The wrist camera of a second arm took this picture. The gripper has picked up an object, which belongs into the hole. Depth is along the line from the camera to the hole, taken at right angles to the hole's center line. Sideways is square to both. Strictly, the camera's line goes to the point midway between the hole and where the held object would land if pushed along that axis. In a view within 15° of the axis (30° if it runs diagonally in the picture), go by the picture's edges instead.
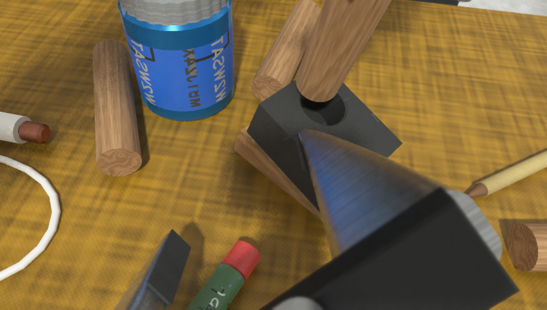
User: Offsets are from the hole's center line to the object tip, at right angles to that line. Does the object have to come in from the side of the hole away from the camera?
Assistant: Yes
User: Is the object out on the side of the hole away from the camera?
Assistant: Yes
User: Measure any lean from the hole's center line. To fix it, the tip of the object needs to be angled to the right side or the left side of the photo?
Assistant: It needs to be angled to the left side.
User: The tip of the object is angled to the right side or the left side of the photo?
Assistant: It is angled to the right side.
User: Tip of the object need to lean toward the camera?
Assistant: Yes
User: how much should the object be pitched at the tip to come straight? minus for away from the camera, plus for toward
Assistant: +7.7°
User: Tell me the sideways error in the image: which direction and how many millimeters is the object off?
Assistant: Left, 8.8 mm
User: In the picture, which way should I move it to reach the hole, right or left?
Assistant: right
